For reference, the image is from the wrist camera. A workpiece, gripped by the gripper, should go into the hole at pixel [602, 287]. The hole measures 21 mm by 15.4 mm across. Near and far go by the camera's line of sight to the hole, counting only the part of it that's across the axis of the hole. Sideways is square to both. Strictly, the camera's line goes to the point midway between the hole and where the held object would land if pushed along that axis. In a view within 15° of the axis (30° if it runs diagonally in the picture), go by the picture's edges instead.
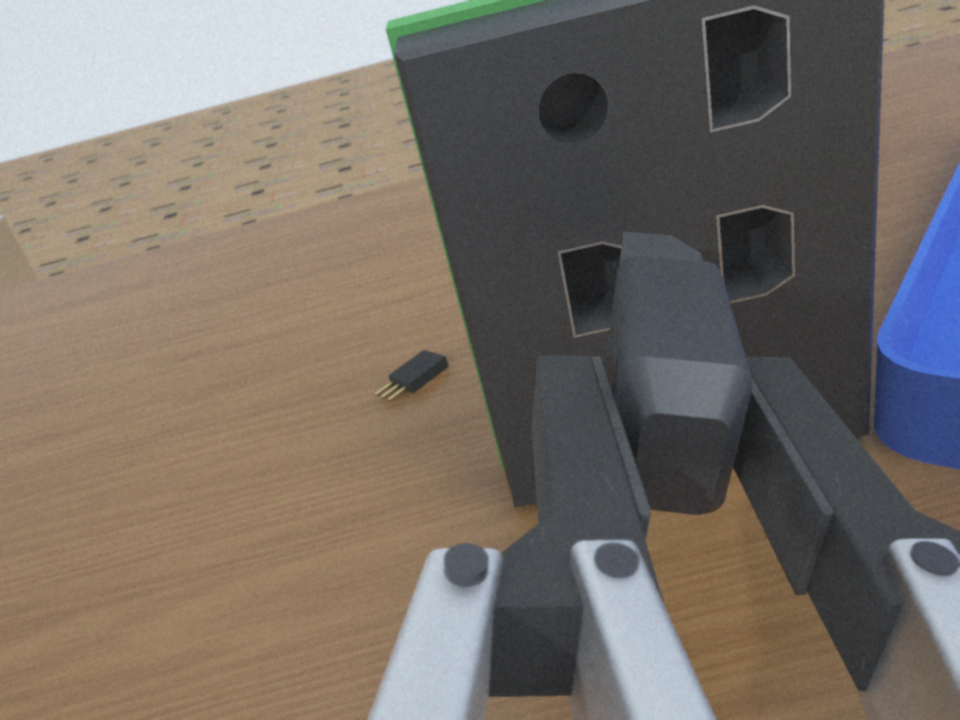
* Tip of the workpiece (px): [655, 283]
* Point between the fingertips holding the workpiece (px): [659, 394]
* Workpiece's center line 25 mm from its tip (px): [663, 346]
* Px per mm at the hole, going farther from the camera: 3.9
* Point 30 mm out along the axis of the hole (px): [630, 356]
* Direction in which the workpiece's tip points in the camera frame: [0.13, -0.50, 0.85]
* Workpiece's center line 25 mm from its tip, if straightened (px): [691, 348]
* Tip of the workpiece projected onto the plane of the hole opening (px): [631, 240]
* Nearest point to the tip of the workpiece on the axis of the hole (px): [621, 335]

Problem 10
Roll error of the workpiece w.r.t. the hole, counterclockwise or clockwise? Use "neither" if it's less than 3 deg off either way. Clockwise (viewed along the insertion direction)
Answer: Clockwise

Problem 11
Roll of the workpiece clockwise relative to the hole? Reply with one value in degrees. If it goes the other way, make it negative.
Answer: 14

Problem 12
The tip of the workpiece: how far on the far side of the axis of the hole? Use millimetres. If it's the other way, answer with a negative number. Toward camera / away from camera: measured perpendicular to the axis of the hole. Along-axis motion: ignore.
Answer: -7.4

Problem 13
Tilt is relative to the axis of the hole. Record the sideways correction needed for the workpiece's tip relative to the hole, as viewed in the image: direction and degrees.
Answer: Left, 9°

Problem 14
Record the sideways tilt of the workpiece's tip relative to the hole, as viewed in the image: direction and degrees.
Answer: Right, 9°

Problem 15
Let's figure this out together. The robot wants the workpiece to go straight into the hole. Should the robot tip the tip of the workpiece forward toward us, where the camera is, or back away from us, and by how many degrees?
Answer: Forward toward us, 6 degrees.

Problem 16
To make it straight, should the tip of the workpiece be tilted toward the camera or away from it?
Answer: The tip should be tilted 6° toward the camera.
